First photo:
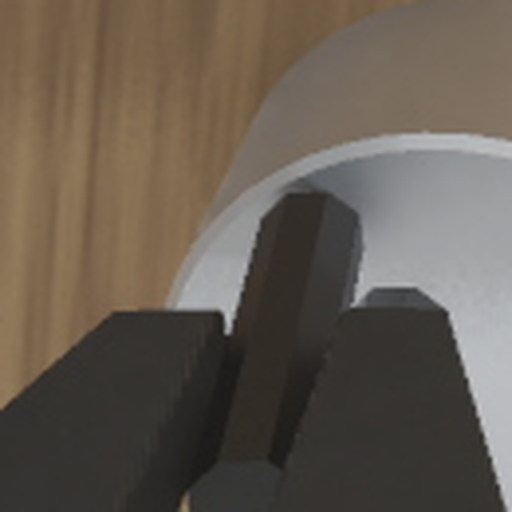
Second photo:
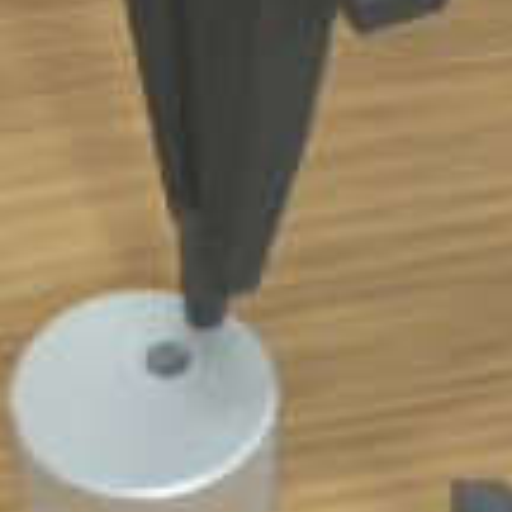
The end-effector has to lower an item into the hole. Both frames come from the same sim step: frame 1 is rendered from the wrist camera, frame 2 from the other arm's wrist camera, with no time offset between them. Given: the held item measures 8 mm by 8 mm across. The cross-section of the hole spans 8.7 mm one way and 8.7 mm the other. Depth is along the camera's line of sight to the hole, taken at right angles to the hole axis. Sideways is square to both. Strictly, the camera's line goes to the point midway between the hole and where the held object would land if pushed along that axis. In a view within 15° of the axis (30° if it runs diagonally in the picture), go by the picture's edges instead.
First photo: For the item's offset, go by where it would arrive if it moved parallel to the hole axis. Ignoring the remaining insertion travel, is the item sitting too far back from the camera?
No.
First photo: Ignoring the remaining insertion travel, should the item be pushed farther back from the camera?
Yes.
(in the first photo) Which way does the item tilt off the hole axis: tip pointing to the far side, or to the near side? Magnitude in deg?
1° to the near side
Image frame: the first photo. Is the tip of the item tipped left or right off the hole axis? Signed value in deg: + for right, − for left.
-5
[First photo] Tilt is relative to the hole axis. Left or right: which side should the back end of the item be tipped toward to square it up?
Left
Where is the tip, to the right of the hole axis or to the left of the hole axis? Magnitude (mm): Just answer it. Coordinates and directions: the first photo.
9.3 mm left
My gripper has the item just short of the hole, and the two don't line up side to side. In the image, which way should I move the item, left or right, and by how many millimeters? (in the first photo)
Right, 9.3 mm
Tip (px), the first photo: (312, 233)
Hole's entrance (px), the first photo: (399, 330)
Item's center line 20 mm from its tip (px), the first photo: (278, 379)
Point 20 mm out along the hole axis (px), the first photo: (357, 472)
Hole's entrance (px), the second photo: (166, 359)
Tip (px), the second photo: (205, 313)
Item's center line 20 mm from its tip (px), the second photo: (201, 247)
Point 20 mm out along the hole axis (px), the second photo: (162, 288)
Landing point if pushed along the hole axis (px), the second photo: (205, 320)
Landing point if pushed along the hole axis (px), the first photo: (317, 221)
